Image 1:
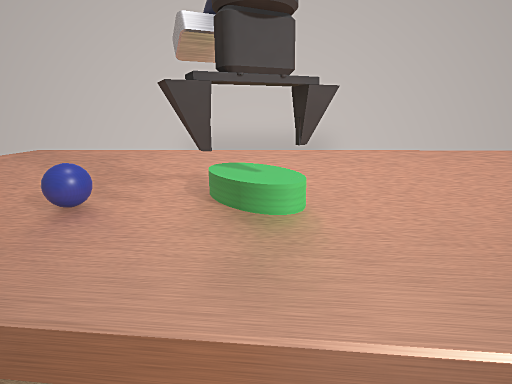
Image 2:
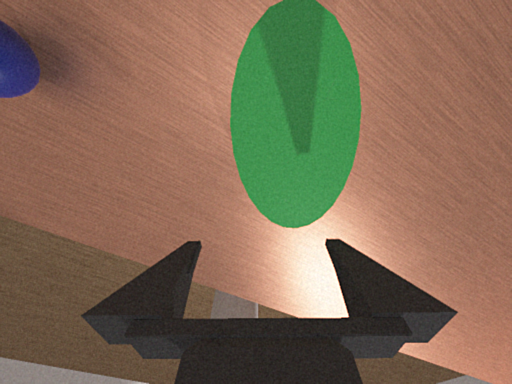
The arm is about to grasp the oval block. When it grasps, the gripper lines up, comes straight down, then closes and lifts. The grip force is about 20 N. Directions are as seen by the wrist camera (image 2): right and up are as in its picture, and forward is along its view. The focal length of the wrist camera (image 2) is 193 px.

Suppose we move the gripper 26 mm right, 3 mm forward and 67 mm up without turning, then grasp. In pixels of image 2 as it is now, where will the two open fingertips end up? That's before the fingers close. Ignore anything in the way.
(244, 133) and (365, 129)

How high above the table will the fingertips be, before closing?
14 mm

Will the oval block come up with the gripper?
No

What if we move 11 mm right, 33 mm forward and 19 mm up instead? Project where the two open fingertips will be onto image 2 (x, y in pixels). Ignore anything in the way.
(227, 207) and (323, 205)

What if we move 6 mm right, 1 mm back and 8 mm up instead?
(211, 229) and (336, 227)

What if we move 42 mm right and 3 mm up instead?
(270, 238) and (395, 236)

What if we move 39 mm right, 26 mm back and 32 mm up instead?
(269, 190) and (431, 186)
